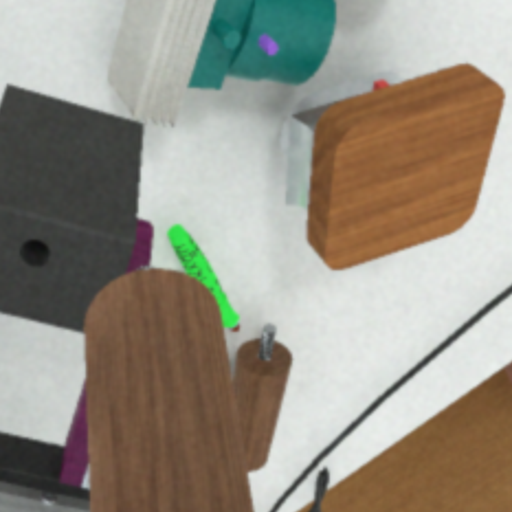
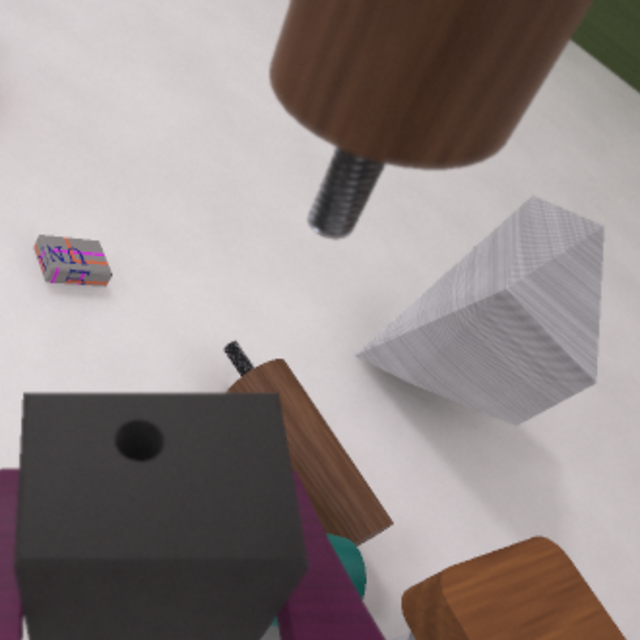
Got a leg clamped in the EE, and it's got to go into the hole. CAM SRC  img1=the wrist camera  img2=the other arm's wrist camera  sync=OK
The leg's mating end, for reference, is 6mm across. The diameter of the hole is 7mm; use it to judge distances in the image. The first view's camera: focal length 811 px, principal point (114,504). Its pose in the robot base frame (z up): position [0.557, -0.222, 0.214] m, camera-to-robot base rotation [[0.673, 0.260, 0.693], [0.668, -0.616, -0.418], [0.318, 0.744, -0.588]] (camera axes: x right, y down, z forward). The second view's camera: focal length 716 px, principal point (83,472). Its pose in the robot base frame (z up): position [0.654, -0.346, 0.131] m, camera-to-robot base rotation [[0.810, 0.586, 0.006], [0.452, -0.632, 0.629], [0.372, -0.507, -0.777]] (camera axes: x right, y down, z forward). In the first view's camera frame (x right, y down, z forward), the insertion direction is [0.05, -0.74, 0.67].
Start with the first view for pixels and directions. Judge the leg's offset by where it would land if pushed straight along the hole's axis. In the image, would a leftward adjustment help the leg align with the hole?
Yes
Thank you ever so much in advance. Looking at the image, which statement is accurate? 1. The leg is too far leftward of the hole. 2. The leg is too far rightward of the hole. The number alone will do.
2
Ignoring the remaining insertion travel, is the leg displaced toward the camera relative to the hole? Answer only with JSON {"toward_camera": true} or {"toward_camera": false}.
{"toward_camera": true}
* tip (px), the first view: (148,277)
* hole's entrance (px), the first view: (35,253)
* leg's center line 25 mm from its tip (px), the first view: (155,356)
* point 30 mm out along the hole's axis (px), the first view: (17,332)
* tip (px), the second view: (329,224)
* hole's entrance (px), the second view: (139,440)
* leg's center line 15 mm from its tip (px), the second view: (382,109)
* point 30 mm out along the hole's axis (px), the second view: (158,284)
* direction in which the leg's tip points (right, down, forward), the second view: [-0.08, 0.53, 0.85]
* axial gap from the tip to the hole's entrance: 24.2 mm
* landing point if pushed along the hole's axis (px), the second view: (283,352)
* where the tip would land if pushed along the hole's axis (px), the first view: (151,216)
